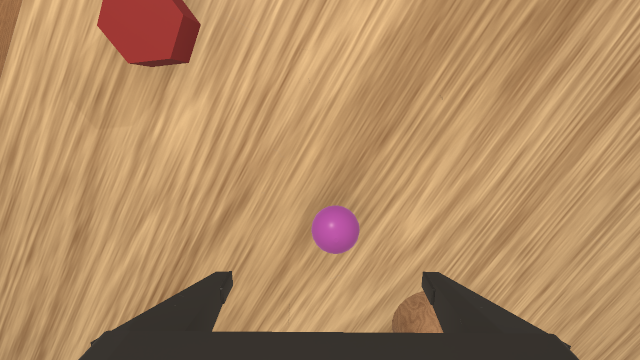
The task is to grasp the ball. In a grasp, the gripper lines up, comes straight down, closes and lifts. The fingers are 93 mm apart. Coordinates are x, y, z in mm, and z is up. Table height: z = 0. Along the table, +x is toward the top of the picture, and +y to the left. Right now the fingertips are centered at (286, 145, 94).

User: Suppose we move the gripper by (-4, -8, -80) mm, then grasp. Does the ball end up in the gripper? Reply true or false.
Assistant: true
